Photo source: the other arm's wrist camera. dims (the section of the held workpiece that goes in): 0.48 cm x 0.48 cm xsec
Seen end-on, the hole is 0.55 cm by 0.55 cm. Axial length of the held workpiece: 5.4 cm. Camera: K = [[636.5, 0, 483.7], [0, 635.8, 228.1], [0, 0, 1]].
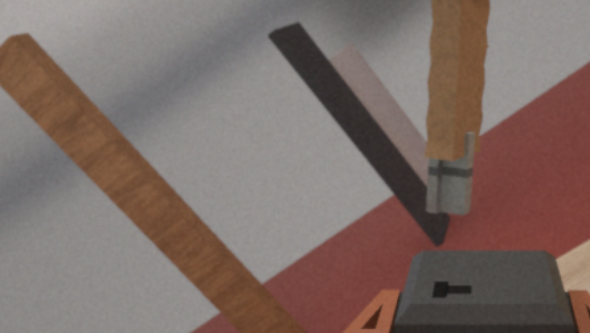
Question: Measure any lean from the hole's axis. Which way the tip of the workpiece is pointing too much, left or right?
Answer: It points too much to the left.
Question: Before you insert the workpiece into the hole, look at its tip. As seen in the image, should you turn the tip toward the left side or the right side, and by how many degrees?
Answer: The right side, 4 degrees
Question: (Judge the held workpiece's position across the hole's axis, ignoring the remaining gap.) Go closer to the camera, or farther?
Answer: Farther.
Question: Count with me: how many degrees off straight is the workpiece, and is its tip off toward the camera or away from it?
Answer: 4 degrees, toward the camera.
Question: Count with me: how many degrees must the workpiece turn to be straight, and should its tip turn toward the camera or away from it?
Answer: 4 degrees, away from the camera.
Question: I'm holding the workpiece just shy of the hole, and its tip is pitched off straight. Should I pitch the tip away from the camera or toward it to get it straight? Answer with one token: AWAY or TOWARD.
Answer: AWAY
